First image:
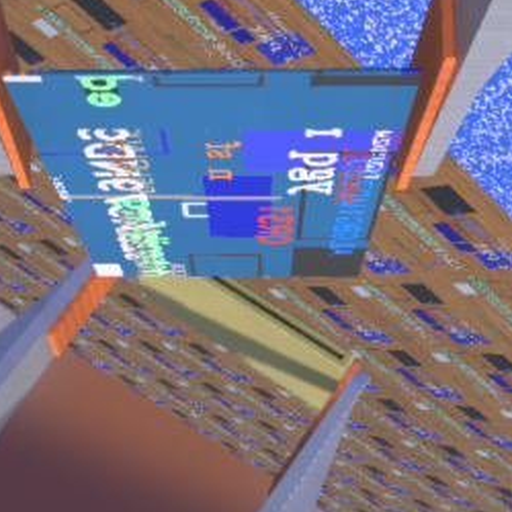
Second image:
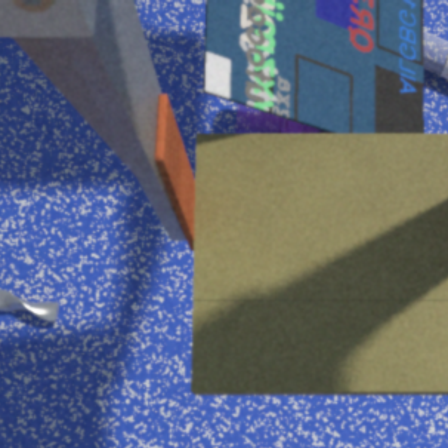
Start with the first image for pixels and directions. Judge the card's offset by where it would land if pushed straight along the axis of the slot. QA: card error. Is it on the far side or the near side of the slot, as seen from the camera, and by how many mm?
Far side, 2.6 mm
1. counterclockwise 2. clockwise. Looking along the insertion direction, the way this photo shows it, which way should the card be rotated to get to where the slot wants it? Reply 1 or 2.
2
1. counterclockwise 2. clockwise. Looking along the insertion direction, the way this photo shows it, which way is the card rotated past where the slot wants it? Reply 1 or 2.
1
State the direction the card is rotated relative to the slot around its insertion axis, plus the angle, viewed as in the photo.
counterclockwise, 32.6°
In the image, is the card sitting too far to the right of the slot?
No
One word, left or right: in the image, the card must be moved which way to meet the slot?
right
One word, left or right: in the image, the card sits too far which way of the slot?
left
